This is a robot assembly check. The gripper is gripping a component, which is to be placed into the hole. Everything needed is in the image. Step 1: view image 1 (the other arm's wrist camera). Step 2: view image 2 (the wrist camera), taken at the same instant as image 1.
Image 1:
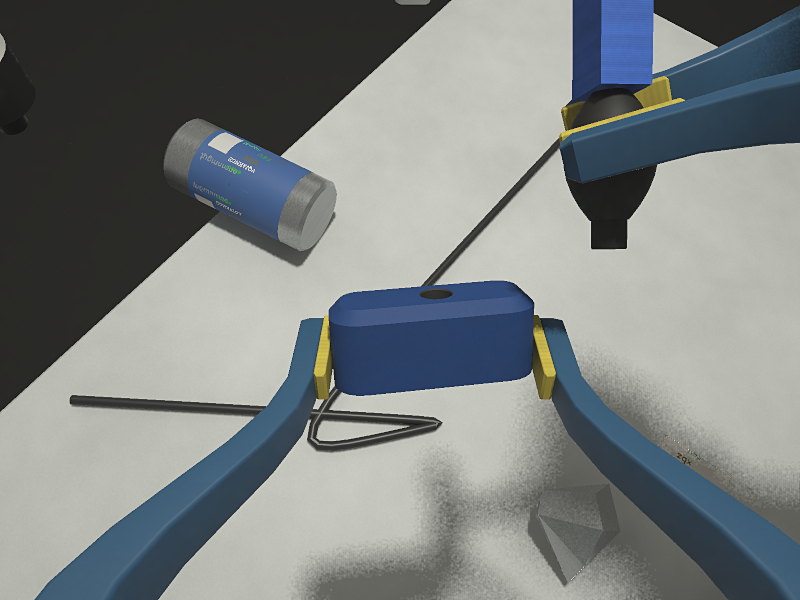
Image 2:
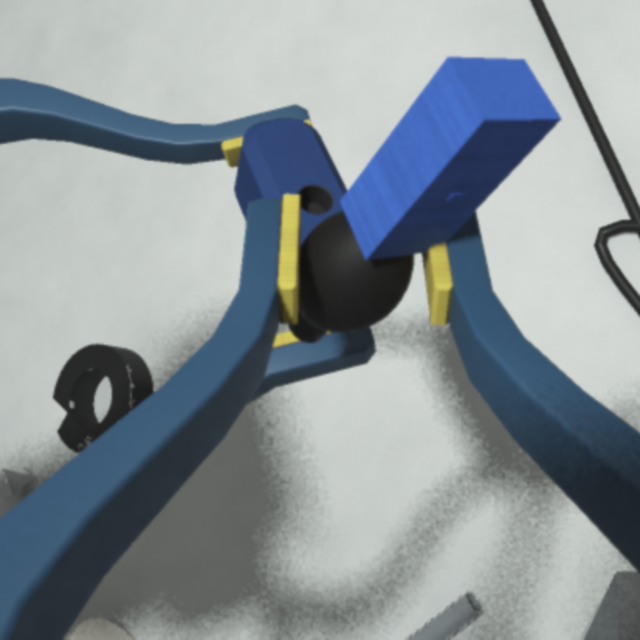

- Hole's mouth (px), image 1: (436, 293)
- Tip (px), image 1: (608, 249)
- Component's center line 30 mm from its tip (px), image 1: (610, 64)
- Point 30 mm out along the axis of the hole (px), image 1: (431, 129)
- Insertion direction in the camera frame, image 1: [0.04, 0.94, 0.33]
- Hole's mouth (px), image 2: (315, 199)
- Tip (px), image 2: (305, 325)
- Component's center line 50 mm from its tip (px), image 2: (499, 94)
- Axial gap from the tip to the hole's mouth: 10.1 mm
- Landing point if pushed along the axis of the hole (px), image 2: (294, 358)
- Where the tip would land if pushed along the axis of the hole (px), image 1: (604, 306)
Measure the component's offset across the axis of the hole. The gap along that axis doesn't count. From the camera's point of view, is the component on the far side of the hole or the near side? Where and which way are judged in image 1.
The near side
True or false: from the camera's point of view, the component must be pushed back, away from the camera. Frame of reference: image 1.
True
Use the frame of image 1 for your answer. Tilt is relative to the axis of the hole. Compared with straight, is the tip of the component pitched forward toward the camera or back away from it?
The tip is pitched forward toward the camera.
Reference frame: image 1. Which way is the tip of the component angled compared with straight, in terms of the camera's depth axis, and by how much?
Toward the camera, 14°
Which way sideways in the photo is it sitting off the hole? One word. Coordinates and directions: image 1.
right
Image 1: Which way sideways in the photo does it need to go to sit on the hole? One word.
left
